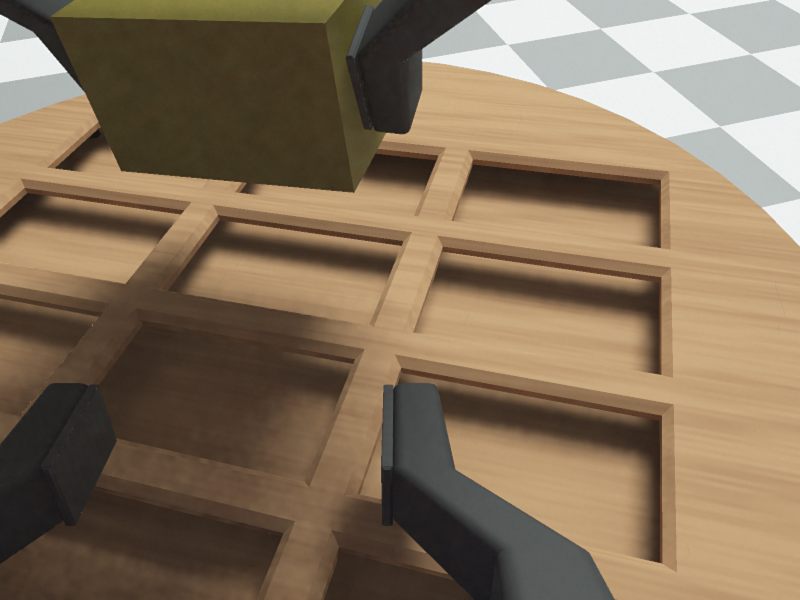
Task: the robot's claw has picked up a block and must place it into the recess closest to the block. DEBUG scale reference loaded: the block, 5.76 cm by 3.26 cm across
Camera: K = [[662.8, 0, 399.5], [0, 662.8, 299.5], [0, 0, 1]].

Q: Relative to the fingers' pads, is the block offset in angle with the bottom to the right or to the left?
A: right

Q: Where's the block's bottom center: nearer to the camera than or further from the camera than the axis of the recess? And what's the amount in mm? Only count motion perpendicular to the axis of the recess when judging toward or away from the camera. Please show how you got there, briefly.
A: Bottom at (261, 141), recess at (285, 259)
Gap along the axis ≈ 36.1 mm
Pushed straight in, it lands at (287, 256)
Its miss has a component of 2.8 px further from the camera
Scale that way ≈ 2.34 px/mm
Offset = 2.8 / 2.34 = 1.2 mm
So: 1.2 mm further

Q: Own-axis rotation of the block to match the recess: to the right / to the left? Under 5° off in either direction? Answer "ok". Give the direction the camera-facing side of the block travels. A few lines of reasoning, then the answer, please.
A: Across its bottom, its midline runs from (157, 134) to (376, 150)
Matched to the recess, that would run from (156, 134) to (377, 149)
So it's rolled about 0°
So: ok

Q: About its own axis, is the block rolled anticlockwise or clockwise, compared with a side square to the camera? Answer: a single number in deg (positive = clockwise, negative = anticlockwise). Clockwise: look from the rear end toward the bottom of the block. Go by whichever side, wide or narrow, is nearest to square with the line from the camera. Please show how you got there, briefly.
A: Across its bottom, its midline runs from (157, 134) to (376, 150)
Square to the camera, that would run from (139, 170) to (378, 114)
So it's rolled about 32° clockwise
So: 32

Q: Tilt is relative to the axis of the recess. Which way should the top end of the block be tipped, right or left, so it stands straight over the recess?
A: It should be tipped right.

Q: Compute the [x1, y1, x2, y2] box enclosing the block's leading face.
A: [121, 101, 396, 192]

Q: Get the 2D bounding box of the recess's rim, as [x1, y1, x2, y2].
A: [160, 209, 403, 319]

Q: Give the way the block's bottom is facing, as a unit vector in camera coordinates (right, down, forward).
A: [0.09, 0.70, 0.70]

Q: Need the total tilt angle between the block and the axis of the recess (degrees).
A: 3
